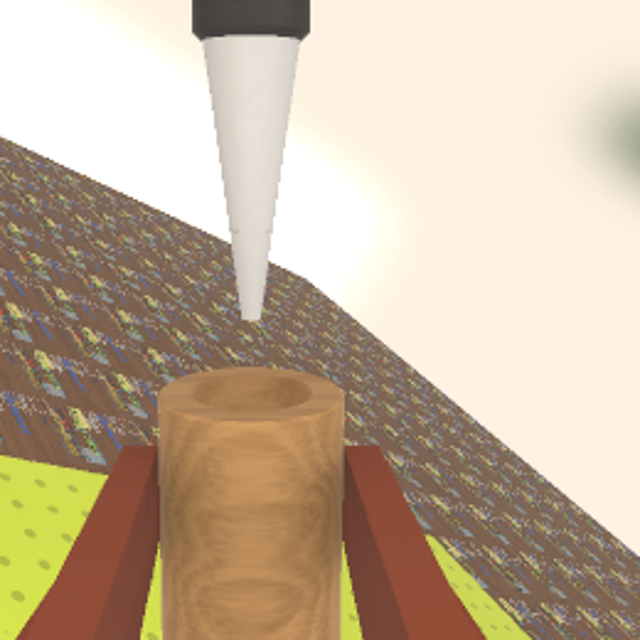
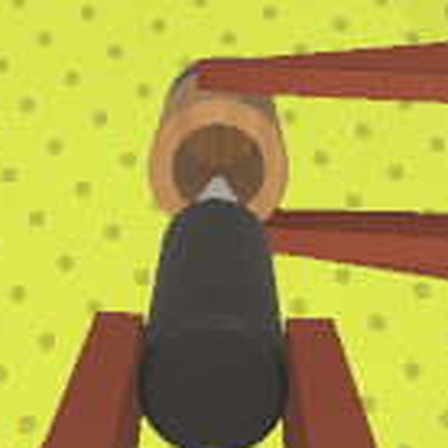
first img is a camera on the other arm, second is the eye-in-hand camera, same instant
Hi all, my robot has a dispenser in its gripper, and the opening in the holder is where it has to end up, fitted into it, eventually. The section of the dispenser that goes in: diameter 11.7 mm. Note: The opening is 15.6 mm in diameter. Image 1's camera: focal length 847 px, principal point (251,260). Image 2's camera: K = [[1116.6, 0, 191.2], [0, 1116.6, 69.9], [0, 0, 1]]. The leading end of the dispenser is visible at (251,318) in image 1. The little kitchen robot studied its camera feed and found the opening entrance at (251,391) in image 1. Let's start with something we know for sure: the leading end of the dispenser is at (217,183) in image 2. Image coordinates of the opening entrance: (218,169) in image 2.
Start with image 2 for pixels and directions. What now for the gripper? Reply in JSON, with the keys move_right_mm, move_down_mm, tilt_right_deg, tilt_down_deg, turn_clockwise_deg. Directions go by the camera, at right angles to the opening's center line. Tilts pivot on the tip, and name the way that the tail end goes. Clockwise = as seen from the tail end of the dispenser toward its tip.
{"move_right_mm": 0.0, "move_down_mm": 0.0, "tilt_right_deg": 0, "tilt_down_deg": 0, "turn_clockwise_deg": 0}
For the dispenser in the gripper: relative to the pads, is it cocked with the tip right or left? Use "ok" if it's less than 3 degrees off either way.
ok
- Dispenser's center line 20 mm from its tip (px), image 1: (251,157)
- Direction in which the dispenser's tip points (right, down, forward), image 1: [0.00, 0.99, 0.15]
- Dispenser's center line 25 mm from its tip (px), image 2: (216,229)
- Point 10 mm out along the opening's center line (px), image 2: (217,184)
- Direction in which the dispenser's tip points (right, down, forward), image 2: [0.03, -0.15, 0.99]
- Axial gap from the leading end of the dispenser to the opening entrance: 9 mm
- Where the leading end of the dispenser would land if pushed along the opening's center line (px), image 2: (218,169)
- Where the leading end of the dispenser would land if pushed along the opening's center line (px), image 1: (251,391)
